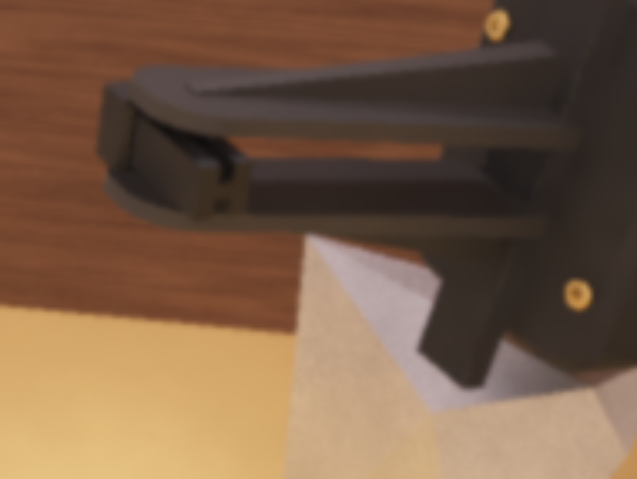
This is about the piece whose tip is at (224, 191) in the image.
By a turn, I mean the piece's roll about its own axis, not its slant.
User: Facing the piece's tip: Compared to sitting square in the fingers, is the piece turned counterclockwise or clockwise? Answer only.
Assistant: Counterclockwise

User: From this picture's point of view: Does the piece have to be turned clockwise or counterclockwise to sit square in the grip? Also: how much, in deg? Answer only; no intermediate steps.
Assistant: Clockwise, 9 degrees
